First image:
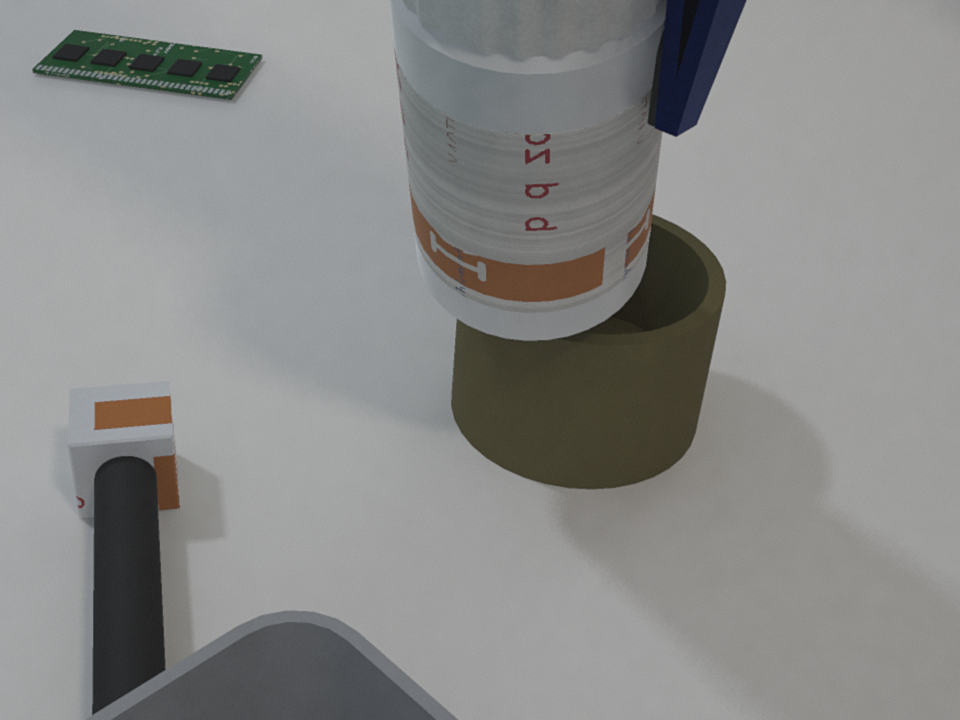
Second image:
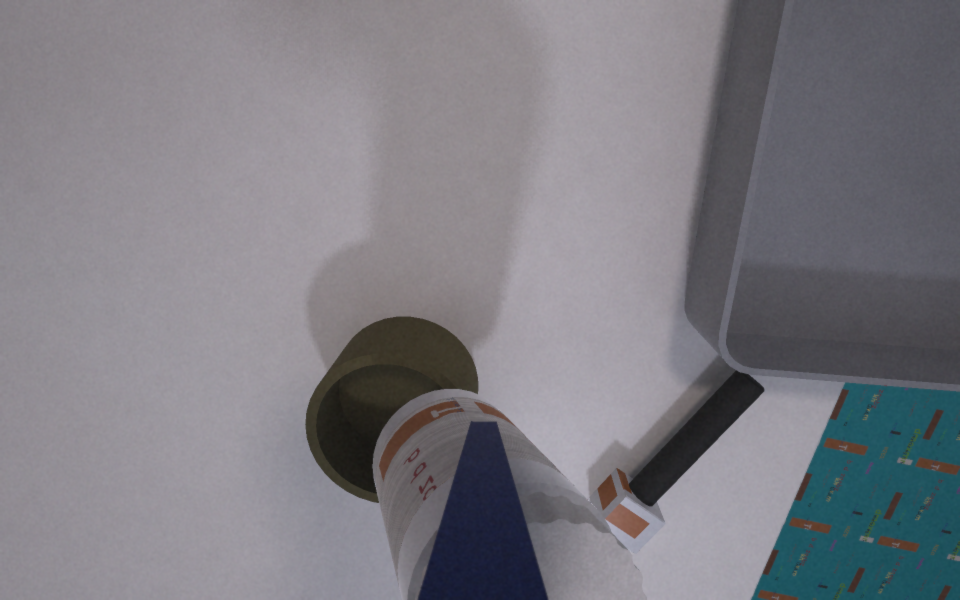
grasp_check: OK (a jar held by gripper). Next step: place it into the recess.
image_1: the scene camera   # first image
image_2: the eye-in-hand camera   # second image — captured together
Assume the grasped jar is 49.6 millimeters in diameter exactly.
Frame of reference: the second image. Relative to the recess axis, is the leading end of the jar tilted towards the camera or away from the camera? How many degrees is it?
13.6 degrees away
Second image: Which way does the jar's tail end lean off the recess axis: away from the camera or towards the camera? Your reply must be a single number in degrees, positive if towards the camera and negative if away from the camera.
13.6
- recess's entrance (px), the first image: (593, 266)
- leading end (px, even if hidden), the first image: (531, 251)
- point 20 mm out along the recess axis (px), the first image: (603, 191)
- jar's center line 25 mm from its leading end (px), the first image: (532, 174)
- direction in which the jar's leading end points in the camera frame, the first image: [0.03, 0.56, 0.83]
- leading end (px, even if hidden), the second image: (444, 457)
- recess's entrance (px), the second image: (389, 432)
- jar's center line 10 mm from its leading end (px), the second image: (451, 468)
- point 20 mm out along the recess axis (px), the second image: (377, 462)
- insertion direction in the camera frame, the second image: [0.04, -0.29, 0.96]
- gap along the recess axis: 12.3 mm
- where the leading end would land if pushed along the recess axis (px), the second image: (448, 438)
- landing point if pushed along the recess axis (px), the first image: (526, 298)
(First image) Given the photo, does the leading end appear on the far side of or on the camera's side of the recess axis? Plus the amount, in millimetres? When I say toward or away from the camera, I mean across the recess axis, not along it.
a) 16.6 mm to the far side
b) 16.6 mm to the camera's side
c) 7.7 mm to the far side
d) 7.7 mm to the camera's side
b
